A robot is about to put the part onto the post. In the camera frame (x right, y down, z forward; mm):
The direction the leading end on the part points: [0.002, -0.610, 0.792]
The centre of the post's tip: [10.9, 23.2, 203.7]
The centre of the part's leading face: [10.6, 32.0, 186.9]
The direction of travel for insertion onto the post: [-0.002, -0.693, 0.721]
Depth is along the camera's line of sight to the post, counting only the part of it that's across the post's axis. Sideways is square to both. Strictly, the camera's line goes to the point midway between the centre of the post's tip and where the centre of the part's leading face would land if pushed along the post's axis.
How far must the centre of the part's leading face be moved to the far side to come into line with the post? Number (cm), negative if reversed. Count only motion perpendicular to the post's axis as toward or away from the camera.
+0.5
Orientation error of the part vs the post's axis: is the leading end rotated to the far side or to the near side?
Far side
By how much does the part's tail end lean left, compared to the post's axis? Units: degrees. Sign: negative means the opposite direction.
0
